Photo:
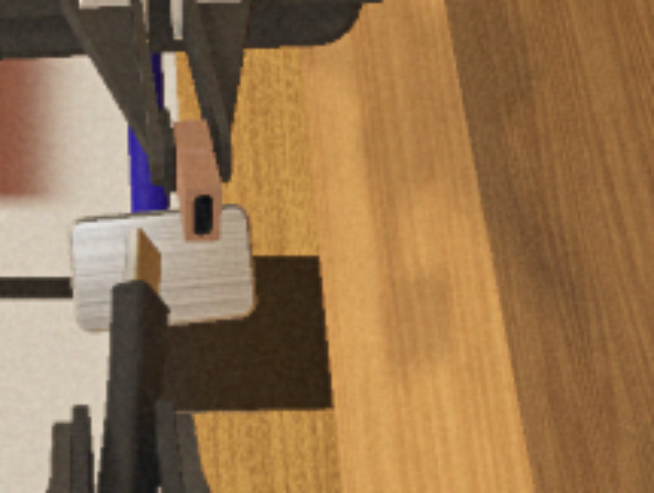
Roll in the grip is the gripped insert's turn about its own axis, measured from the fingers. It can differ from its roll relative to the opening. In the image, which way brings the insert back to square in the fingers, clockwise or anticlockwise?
clockwise
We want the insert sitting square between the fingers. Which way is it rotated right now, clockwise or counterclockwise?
Right now it's rotated counterclockwise, by 28°.
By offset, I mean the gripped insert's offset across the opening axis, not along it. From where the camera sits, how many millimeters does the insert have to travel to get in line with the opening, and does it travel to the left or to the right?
9.6 mm, to the right
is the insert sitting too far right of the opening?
no
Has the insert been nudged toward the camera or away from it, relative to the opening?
Toward it
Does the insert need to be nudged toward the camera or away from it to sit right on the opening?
Away from it
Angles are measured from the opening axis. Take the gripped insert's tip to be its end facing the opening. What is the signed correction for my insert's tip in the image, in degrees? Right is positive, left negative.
-8°
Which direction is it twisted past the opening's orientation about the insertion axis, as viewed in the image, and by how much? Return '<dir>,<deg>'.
counterclockwise,27
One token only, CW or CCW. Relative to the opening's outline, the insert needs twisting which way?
CW
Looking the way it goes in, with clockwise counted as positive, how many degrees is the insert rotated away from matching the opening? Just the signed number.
-27
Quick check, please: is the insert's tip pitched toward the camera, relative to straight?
Yes
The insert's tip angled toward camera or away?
toward
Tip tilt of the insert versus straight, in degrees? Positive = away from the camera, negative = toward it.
-14°
